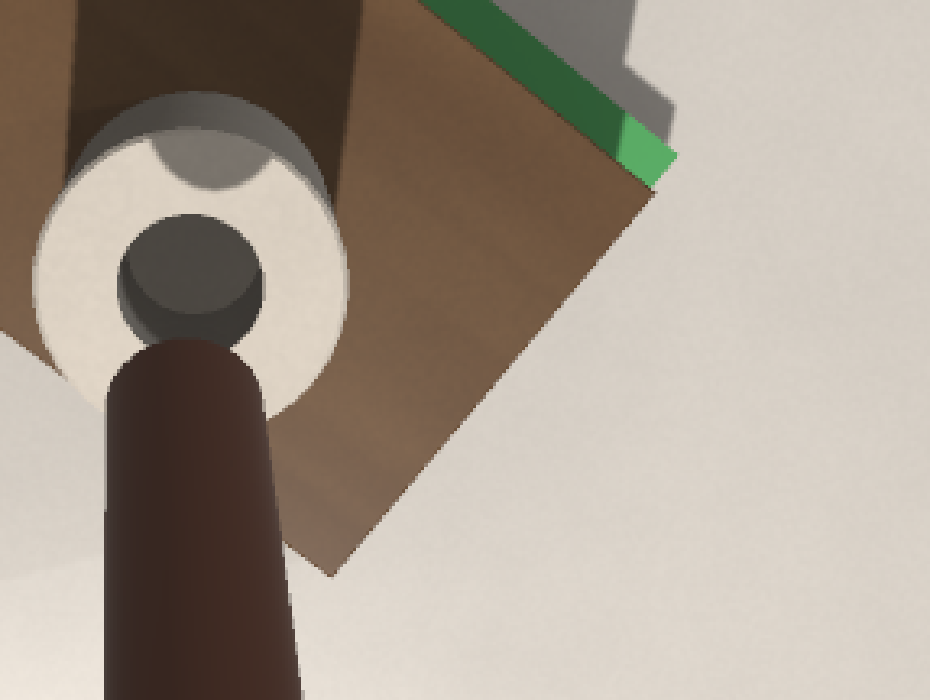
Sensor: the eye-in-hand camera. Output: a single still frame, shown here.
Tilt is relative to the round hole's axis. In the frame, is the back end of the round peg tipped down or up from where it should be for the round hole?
down
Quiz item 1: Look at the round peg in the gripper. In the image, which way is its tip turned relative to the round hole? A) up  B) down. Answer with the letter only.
A
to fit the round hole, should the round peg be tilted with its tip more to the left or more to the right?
right
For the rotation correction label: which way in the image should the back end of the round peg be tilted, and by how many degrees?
Left, 2.9°
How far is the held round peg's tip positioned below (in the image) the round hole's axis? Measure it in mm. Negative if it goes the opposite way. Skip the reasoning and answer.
3.4
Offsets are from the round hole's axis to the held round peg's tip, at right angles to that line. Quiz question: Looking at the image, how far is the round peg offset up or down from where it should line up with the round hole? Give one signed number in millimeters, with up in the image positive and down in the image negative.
-3.4 mm
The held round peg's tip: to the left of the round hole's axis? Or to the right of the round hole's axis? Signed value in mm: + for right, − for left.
-0.1
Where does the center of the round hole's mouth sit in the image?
(190, 287)
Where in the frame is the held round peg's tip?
(183, 399)
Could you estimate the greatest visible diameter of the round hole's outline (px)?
148
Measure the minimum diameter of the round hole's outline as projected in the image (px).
145
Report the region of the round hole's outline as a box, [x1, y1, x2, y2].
[116, 213, 264, 359]
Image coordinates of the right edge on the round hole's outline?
(264, 287)
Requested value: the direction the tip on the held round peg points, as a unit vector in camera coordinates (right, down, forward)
[-0.05, -0.48, 0.87]
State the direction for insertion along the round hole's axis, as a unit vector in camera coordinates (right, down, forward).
[0.00, -0.25, 0.97]
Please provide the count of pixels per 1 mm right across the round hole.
13.0
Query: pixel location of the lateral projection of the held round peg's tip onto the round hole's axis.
(184, 349)
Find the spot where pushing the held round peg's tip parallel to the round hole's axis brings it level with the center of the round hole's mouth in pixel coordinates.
(189, 331)
